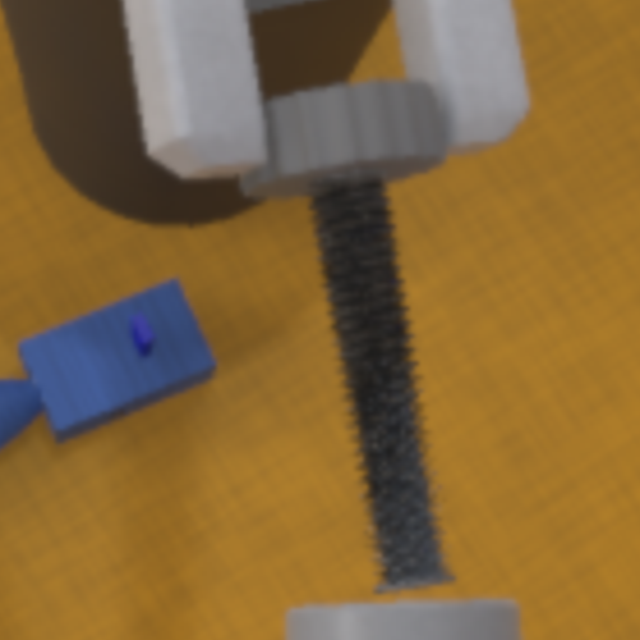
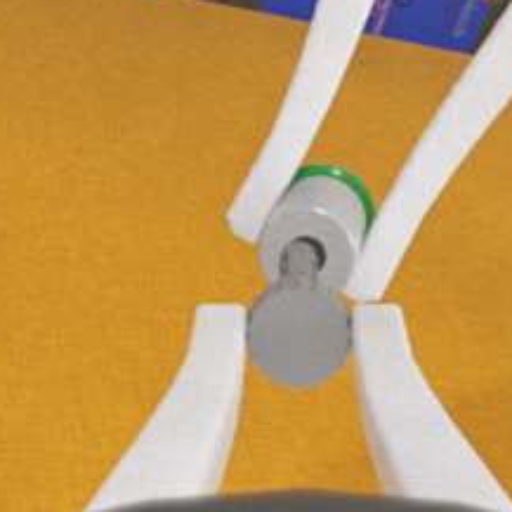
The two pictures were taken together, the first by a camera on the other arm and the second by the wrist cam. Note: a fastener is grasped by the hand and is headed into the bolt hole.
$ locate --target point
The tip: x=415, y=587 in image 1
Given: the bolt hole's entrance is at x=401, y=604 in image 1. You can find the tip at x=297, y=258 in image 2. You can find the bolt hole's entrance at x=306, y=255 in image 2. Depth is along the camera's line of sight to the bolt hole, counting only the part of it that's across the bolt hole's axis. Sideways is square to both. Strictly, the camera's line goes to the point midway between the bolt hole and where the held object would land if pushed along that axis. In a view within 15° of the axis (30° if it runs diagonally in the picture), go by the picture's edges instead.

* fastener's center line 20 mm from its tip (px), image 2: x=298, y=302
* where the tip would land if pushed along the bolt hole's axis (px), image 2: x=298, y=256
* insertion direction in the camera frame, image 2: [0.17, -0.15, 0.97]
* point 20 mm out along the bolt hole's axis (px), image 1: x=388, y=312
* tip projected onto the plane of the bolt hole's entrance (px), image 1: x=416, y=604
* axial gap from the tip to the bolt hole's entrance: 1 mm
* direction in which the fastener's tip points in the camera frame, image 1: [0.16, 0.98, -0.15]

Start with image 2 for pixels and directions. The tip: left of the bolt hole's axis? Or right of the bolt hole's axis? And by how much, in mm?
left, 1 mm
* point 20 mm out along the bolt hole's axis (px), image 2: x=289, y=296
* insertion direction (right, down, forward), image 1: [0.03, 0.98, -0.19]

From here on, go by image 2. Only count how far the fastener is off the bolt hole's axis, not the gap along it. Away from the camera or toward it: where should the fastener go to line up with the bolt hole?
Toward it

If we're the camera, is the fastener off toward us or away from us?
away from us

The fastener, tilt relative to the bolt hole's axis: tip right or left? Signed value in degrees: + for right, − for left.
-7

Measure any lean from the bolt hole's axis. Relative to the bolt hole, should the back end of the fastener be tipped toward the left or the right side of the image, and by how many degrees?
Toward the left side, 7 degrees

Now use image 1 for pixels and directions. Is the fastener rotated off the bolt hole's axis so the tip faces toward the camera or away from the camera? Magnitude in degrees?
away, 3°

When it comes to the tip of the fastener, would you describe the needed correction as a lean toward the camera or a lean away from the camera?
Toward
